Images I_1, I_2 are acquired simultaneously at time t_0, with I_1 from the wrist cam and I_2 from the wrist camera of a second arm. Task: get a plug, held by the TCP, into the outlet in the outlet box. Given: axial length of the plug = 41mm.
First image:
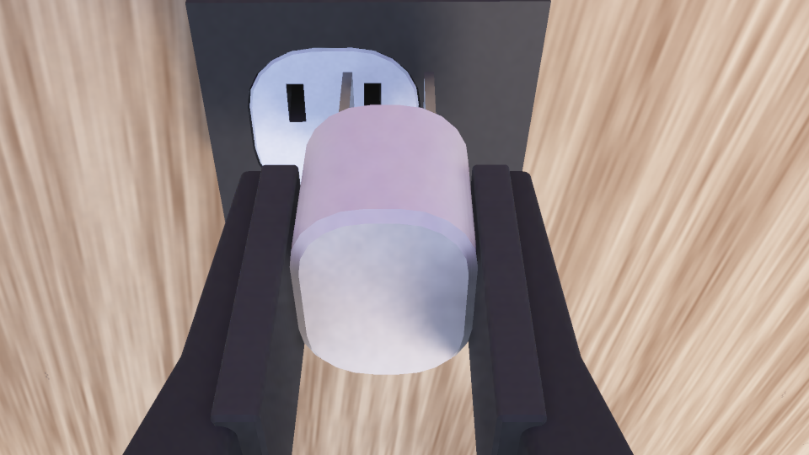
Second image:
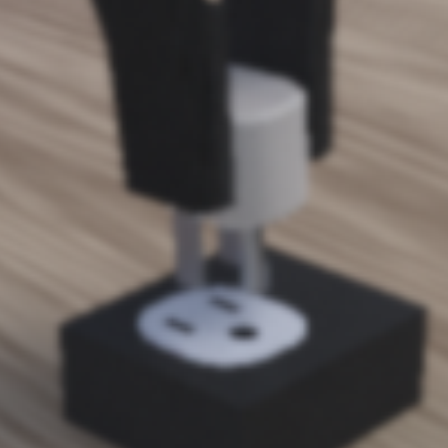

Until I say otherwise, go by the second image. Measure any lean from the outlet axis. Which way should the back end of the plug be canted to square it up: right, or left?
It should be canted right.
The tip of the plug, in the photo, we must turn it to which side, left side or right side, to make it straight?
left
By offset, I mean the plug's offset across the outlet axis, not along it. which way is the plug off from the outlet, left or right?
right
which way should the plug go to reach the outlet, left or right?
left
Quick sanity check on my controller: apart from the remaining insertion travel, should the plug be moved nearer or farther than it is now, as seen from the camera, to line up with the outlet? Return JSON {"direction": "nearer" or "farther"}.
{"direction": "nearer"}
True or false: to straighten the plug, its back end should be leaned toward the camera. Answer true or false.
false
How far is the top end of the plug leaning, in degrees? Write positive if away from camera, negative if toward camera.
-2°
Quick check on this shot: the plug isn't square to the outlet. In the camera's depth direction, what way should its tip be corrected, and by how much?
Toward the camera, 2°
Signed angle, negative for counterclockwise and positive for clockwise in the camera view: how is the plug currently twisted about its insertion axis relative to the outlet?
-2°
